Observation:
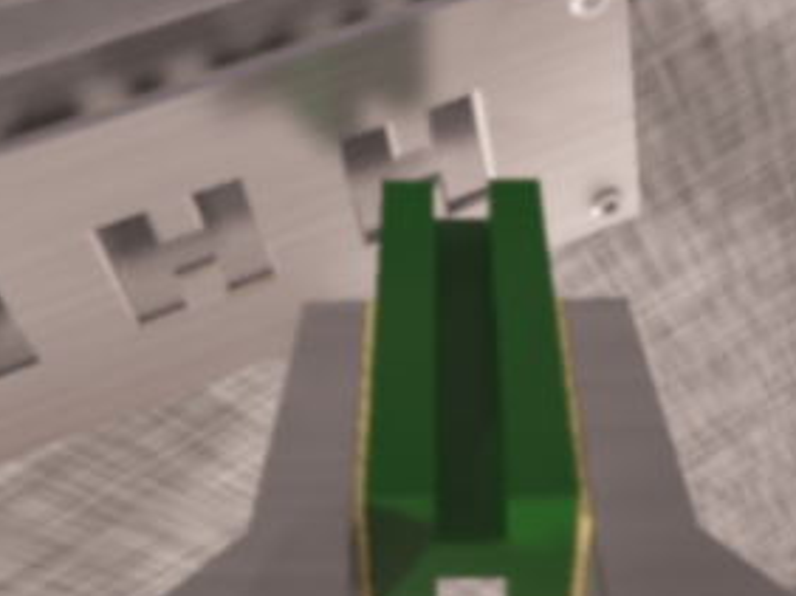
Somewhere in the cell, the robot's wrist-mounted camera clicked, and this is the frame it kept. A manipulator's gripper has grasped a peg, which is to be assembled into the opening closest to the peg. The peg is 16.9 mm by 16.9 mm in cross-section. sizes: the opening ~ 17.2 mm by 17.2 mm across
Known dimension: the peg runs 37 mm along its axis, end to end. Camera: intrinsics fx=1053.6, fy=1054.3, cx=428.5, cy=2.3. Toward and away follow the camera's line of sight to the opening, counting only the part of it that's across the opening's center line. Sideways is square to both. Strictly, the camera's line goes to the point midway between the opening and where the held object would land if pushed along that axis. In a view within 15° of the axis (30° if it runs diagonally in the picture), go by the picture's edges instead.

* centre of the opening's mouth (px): (420, 171)
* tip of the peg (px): (460, 234)
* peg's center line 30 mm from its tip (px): (469, 483)
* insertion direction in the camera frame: [-0.33, -0.51, 0.80]
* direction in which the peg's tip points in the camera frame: [0.00, -0.54, 0.84]
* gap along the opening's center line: 15.0 mm
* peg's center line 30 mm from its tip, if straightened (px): (581, 465)
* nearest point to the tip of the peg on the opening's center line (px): (463, 255)
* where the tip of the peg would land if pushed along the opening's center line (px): (417, 151)
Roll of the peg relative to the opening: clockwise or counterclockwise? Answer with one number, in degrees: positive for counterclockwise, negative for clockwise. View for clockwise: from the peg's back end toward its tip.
-8.5
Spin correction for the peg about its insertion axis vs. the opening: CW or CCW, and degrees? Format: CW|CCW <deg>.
CCW 8.5
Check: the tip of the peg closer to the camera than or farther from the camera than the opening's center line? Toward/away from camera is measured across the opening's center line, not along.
closer
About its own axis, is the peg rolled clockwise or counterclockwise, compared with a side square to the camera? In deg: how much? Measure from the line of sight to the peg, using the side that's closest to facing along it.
clockwise, 1.2°
